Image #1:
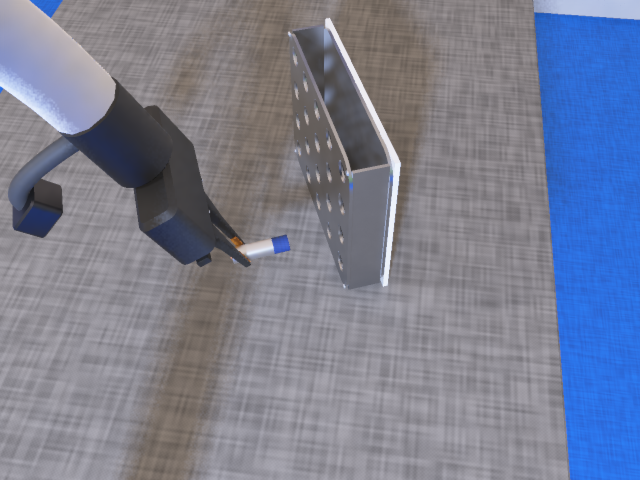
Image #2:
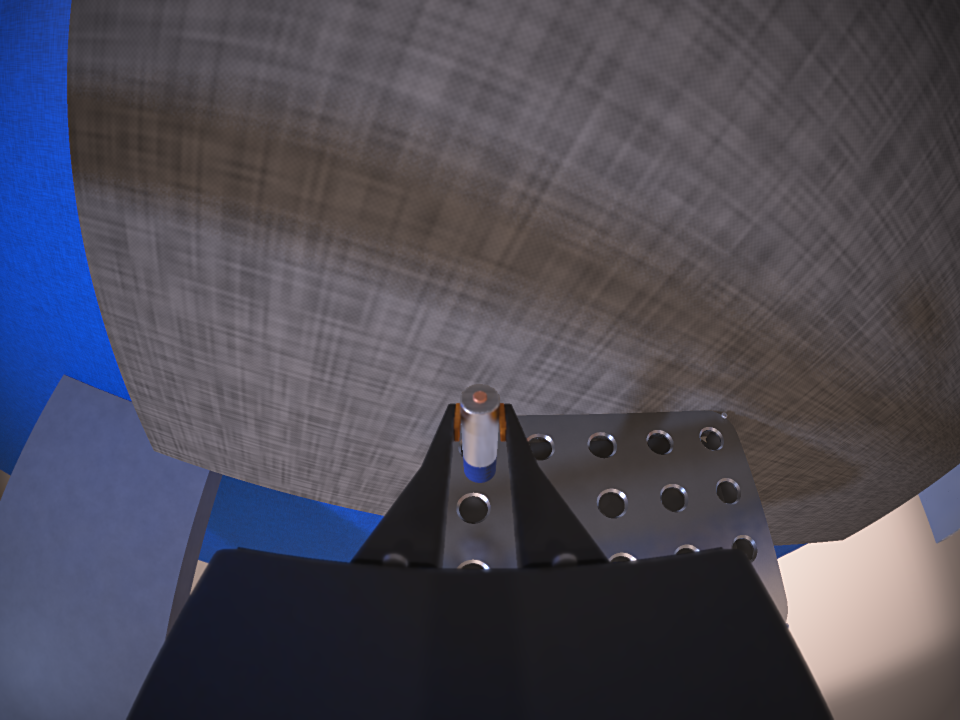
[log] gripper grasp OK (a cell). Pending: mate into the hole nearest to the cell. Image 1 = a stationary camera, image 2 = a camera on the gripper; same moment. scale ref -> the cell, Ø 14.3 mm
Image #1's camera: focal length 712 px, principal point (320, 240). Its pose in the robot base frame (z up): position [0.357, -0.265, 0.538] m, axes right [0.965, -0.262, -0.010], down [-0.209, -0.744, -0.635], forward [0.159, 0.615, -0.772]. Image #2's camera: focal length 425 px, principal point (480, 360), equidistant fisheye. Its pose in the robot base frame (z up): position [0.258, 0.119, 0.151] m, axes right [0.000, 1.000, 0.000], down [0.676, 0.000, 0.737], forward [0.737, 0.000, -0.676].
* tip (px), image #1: (288, 242)
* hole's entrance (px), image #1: (340, 234)
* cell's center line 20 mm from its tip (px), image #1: (265, 247)
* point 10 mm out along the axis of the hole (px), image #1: (329, 236)
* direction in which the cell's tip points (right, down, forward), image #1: [0.96, -0.23, 0.13]
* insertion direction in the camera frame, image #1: [0.97, -0.21, 0.16]
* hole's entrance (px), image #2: (473, 508)
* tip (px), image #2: (479, 469)
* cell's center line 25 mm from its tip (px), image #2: (479, 438)
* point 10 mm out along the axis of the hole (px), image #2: (473, 500)
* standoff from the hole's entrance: 45.9 mm
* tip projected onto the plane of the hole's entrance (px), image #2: (479, 508)
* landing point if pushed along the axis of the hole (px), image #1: (339, 231)

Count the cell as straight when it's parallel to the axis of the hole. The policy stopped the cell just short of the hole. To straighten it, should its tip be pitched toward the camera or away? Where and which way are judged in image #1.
Its tip should be pitched away from the camera.

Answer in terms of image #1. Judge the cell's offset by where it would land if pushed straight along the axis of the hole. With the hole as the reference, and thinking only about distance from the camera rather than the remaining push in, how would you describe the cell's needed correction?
Closer to the camera
